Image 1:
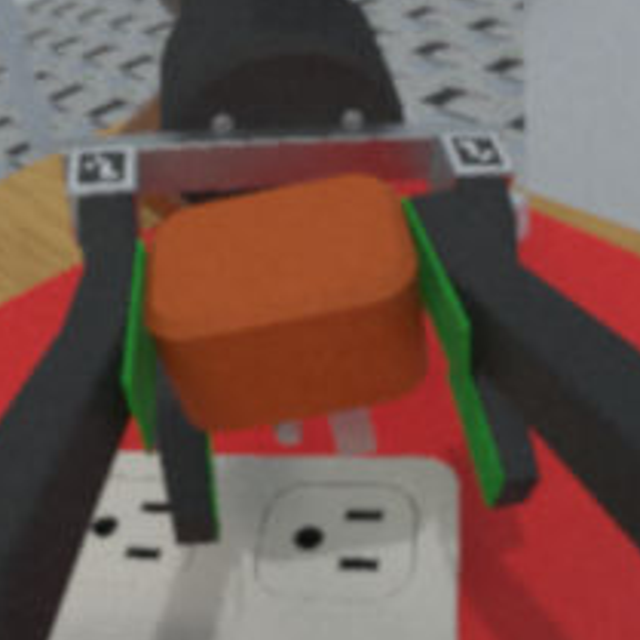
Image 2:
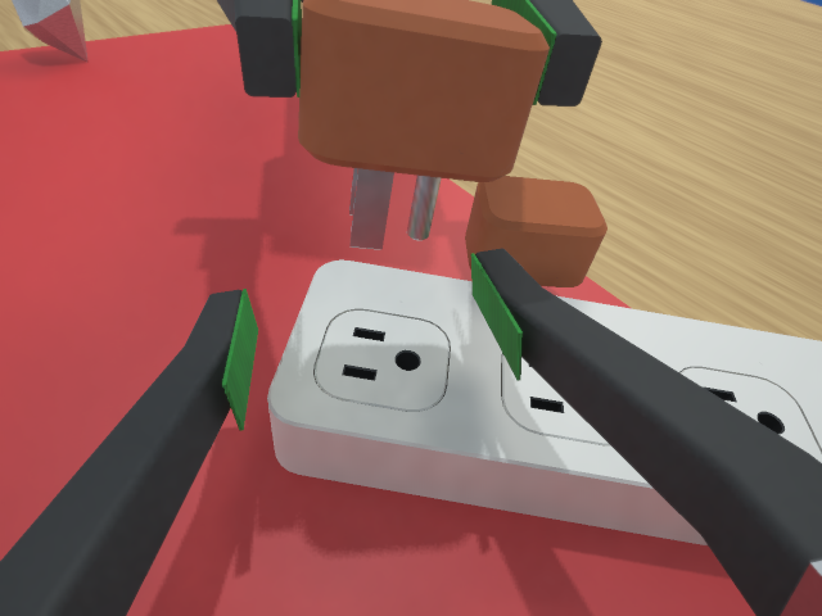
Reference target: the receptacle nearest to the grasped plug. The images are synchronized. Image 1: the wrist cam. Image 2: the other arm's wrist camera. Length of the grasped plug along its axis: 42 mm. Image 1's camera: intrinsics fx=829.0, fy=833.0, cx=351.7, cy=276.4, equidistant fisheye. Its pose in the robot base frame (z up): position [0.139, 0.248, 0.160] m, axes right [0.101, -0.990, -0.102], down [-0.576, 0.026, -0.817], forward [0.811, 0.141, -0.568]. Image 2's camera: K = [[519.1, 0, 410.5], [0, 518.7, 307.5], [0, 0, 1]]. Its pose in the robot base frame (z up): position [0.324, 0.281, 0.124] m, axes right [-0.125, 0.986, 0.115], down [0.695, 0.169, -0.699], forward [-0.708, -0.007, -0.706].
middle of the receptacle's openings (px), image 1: [336, 538]
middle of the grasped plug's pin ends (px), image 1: [324, 428]
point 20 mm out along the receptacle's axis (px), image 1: [324, 474]
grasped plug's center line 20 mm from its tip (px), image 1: [301, 350]
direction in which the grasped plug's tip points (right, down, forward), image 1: [0.15, 0.73, 0.66]
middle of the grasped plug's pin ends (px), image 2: [389, 233]
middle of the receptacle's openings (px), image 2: [384, 356]
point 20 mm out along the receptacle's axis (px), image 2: [391, 299]
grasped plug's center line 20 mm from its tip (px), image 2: [404, 138]
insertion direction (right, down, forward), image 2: [-0.11, 0.70, 0.71]
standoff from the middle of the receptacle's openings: 35.7 mm
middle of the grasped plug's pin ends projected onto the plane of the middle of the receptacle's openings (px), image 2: [377, 345]
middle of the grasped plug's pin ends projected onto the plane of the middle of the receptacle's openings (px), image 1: [346, 551]
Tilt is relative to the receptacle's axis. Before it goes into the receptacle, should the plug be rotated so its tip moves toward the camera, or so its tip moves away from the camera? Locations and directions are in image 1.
It should be rotated so its tip moves toward the camera.
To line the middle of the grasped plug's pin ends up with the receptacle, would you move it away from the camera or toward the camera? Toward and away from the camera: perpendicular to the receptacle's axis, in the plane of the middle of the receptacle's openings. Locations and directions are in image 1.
away
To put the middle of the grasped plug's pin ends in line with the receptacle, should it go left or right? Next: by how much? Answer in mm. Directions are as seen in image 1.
1.5 mm left
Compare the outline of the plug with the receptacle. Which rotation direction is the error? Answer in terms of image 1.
Counterclockwise
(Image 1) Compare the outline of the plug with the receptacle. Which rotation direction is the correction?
Clockwise
